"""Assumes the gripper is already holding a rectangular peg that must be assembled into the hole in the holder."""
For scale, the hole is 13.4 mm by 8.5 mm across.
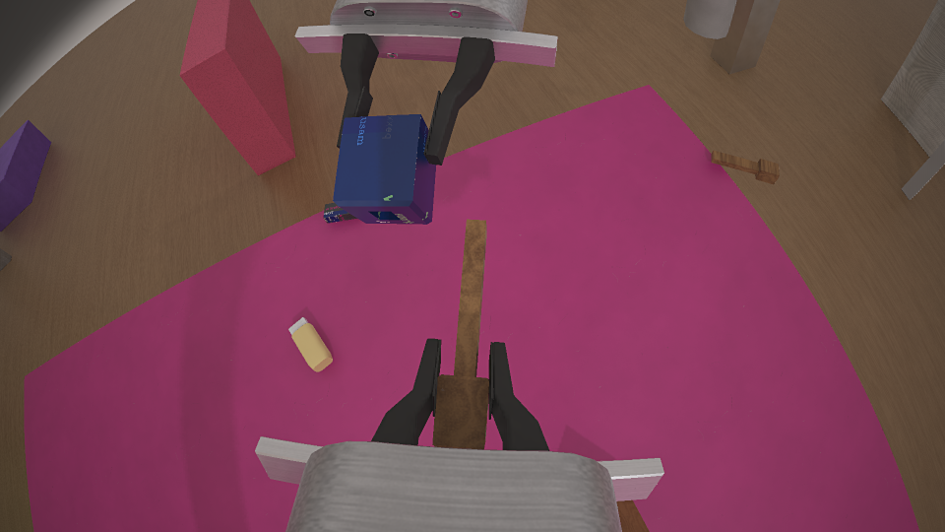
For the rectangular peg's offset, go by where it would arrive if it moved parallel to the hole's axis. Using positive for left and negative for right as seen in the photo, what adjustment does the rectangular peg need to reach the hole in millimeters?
+33.1 mm
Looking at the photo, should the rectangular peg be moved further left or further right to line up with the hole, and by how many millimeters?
Further left, 33.1 mm
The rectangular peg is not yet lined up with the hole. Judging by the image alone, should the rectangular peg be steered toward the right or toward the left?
Toward the left
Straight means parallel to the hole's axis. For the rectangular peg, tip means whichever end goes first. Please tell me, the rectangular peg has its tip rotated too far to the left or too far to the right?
Too far to the right.
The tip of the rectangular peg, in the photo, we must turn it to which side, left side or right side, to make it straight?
left
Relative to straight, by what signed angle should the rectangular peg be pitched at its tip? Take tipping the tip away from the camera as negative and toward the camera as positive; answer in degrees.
+8°
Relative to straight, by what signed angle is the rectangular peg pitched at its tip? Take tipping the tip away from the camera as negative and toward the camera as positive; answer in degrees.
-8°
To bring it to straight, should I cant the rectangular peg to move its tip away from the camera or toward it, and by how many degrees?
Tip toward the camera, 8°
